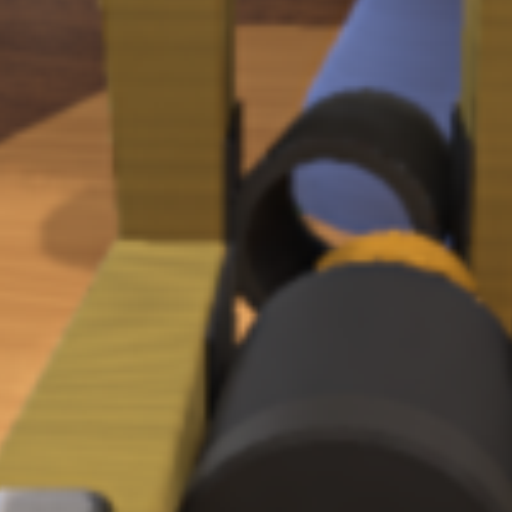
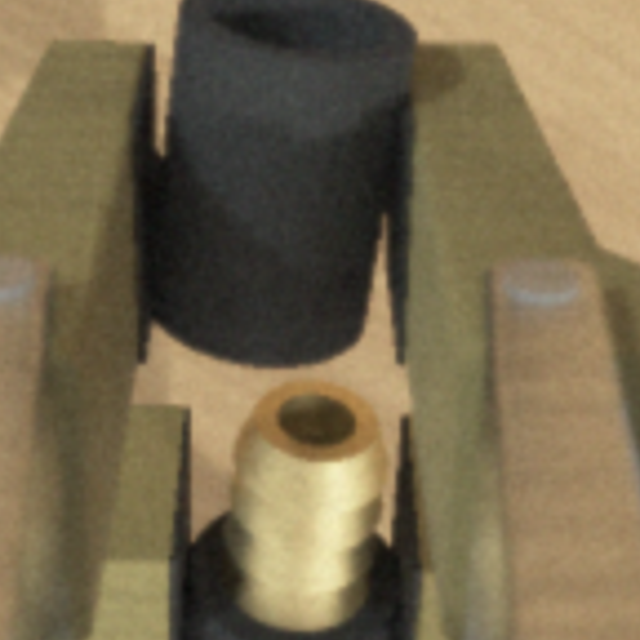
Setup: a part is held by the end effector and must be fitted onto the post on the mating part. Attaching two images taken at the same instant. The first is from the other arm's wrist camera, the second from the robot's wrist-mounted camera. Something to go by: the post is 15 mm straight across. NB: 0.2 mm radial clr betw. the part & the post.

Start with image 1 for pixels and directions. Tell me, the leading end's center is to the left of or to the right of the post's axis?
Left

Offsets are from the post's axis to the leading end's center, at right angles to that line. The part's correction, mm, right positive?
7 mm

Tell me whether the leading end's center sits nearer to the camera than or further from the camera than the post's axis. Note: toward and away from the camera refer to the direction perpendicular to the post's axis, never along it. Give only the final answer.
Further

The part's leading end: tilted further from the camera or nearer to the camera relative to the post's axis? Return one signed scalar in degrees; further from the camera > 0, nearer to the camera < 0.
-6

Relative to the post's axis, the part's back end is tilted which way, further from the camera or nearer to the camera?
Further
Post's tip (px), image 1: (395, 296)
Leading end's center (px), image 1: (329, 245)
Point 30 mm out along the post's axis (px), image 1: (414, 183)
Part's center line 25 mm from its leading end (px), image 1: (362, 187)
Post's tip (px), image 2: (316, 419)
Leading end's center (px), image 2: (255, 310)
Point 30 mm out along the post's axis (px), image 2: (354, 143)
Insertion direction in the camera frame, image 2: [-0.09, 0.87, 0.49]
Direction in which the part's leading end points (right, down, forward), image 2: [-0.13, 0.91, 0.39]
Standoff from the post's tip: 12 mm
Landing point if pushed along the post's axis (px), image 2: (244, 412)
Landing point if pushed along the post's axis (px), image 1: (315, 294)

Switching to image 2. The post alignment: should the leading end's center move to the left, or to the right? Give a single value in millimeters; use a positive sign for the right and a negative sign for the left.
7

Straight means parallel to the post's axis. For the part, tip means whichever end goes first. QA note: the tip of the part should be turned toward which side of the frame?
Right

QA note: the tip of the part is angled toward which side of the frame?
Left
